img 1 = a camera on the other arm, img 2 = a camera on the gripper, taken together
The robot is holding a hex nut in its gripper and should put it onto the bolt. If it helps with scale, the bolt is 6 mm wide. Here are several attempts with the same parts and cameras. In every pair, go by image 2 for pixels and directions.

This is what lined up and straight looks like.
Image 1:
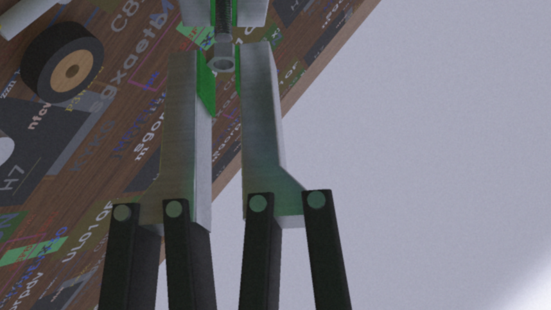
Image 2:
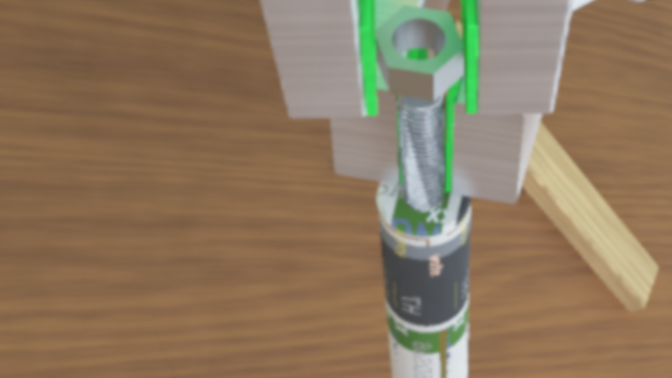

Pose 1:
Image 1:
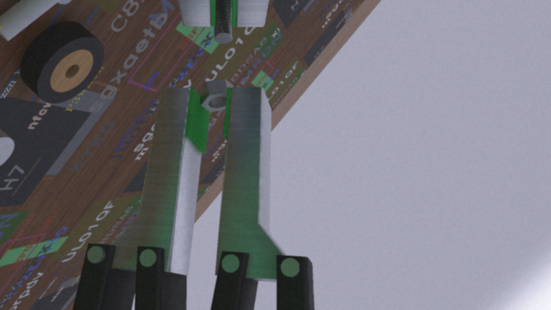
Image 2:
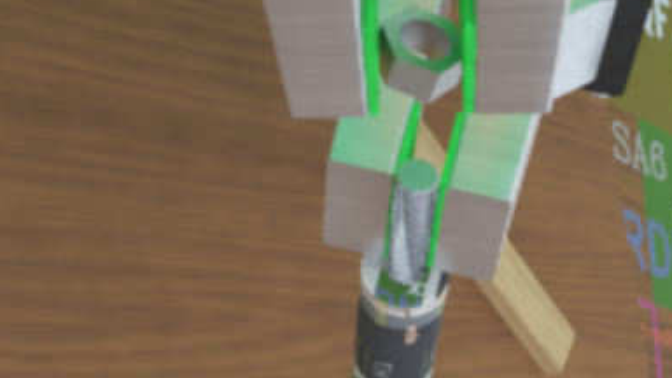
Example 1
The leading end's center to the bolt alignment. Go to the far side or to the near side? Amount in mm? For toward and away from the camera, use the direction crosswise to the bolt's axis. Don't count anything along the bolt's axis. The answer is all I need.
near side, 1.5 mm

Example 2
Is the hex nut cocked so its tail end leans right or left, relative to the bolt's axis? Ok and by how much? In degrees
right, 11 degrees

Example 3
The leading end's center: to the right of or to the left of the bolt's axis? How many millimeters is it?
left, 2.2 mm

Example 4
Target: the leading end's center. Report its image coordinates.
(413, 69)

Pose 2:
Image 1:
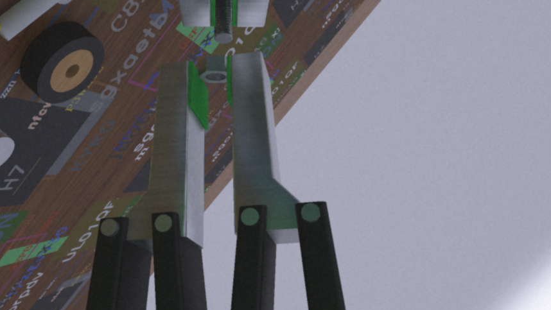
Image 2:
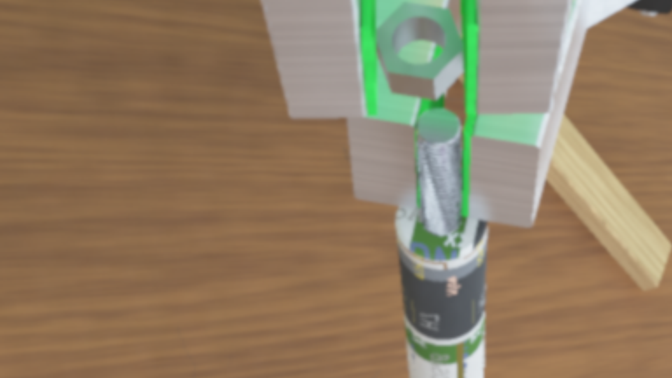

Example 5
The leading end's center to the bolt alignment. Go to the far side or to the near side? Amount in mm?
near side, 2.5 mm

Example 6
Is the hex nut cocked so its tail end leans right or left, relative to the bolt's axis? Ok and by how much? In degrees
left, 2 degrees

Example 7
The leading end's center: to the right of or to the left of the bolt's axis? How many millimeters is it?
left, 1.8 mm

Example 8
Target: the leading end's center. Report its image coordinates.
(421, 63)
